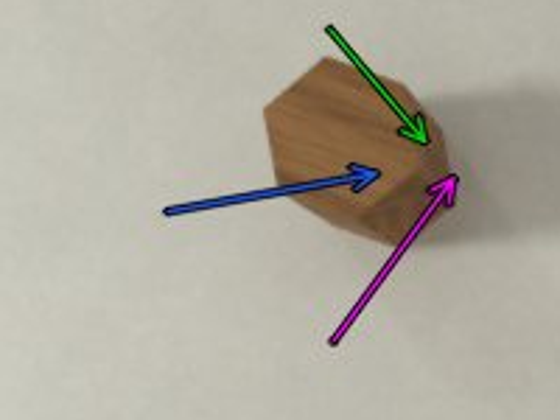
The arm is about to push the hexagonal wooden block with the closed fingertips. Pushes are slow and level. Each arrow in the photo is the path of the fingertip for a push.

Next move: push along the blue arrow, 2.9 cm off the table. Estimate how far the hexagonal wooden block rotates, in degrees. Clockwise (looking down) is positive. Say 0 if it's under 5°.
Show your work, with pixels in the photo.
The push goes from (166, 211) to (375, 174).
In the photo, it goes mostly right.
The center of mass is at (365, 159). Projected to the push's height, it's at (358, 153).
The push's line passes below the center of mass.
Pushing right, below the center of mass, turns it counterclockwise.
Answer: -36
